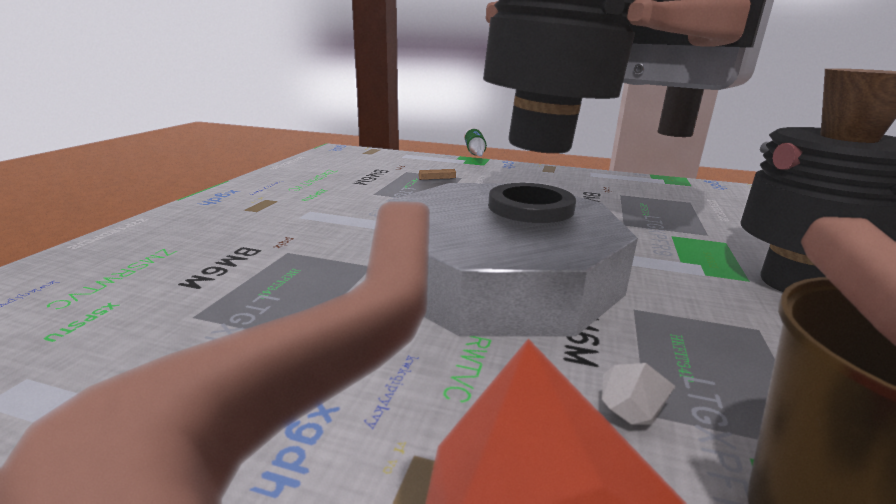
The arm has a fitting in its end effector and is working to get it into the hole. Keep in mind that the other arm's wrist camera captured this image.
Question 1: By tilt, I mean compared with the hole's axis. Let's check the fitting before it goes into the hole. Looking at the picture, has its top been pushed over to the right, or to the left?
Right
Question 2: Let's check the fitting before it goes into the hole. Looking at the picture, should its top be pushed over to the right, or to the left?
Left
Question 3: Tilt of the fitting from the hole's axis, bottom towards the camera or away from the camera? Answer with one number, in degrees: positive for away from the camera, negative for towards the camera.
1
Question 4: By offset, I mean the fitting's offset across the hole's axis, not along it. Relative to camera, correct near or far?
Far
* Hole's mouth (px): (532, 194)
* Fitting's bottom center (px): (539, 145)
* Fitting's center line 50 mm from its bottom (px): (561, 23)
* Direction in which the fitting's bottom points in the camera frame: [-0.10, 0.89, 0.44]
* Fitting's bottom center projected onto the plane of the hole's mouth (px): (533, 198)
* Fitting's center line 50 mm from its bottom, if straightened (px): (552, 23)
